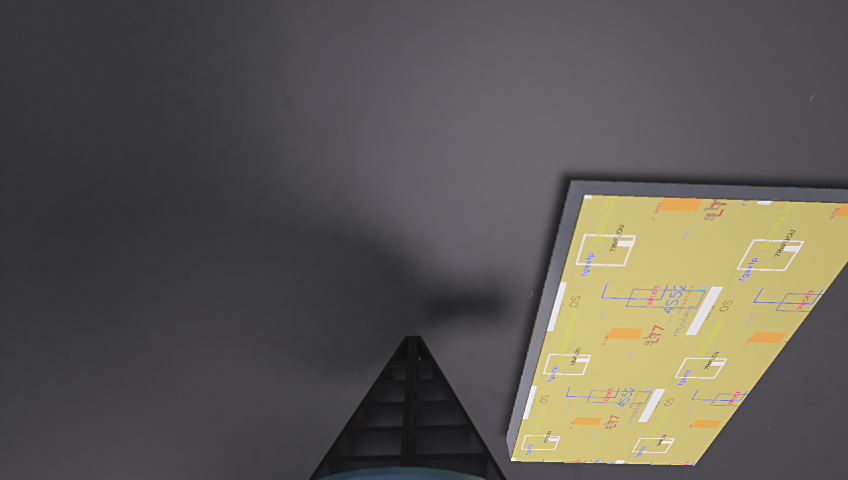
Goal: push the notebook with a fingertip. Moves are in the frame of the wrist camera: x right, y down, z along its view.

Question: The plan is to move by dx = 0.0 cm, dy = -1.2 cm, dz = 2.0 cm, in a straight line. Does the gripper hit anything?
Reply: Yes.
